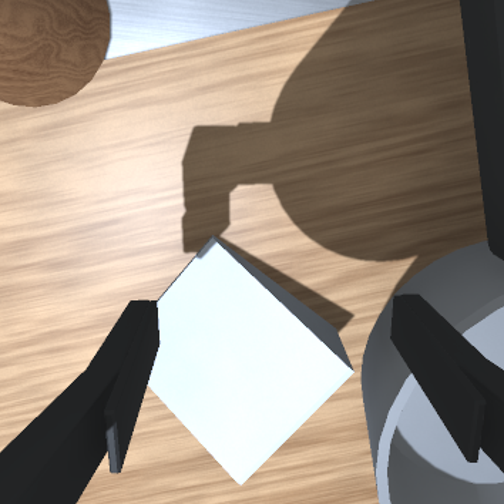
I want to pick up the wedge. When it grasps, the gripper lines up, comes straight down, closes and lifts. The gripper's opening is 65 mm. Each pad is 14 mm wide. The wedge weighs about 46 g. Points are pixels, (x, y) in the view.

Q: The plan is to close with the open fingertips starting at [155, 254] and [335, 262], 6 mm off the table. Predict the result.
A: It slips out of the fingers as they lift.
